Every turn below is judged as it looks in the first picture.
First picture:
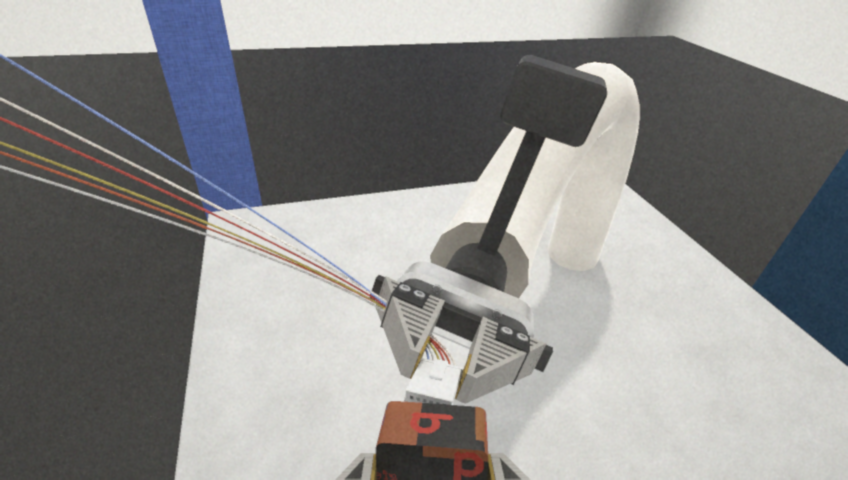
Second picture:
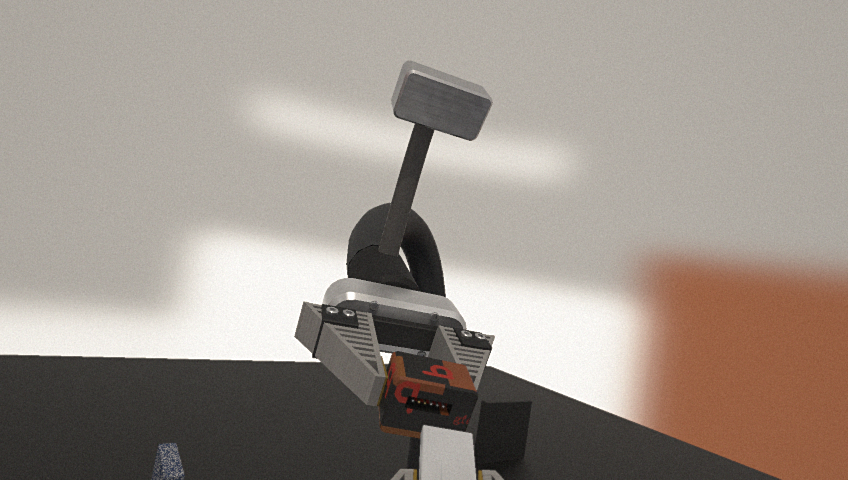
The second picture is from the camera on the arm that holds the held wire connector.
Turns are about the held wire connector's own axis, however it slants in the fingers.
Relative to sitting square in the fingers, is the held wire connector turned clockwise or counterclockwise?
counterclockwise
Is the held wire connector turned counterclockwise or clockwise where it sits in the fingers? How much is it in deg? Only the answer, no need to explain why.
12° counterclockwise
